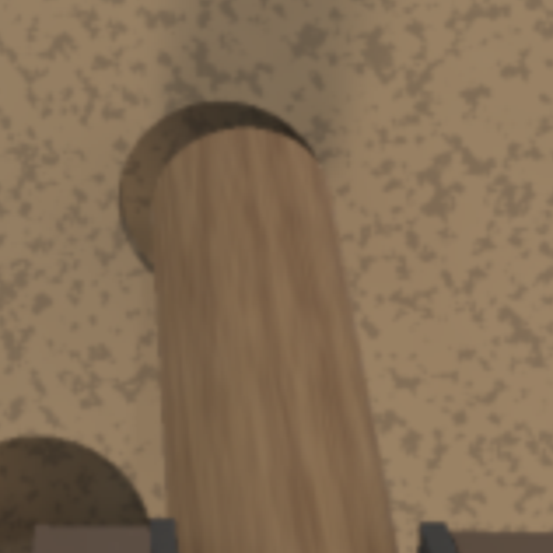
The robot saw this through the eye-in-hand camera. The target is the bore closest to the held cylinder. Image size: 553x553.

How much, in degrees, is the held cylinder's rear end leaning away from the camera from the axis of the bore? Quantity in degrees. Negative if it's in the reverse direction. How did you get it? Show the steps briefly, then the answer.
Tip at [240, 205]
30 mm back along its center line: [265, 406]
If it were straight, that would be at [191, 329]
The difference has a component of 49.3 px away from the camera
At about 13.67 px/mm, that's 49.3 / 13.67 = 3.6 mm
Its rear end leans asin(3.6 / 30) = 7° that way, so its tip points towards the camera
=> 7

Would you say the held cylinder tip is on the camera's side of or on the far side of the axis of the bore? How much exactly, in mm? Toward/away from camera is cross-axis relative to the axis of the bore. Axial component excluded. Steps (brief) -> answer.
Tip at [240, 205], bore at [222, 203]
Gap along the axis ≈ 3.1 mm
Pushed straight in, it lands at [245, 194]
Its miss has a component of 16.8 px towards the camera
Scale that way ≈ 11.98 px/mm
Offset = 16.8 / 11.98 = 1.4 mm
=> 1.4 mm to the camera's side

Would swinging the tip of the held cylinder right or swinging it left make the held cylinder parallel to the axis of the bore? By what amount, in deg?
13° right
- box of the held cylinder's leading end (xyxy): [160, 132, 322, 275]
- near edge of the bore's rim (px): [261, 108]
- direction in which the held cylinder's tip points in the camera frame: [0.08, -0.50, 0.86]
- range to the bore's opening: 20.7 cm
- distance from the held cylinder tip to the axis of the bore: 2.0 mm
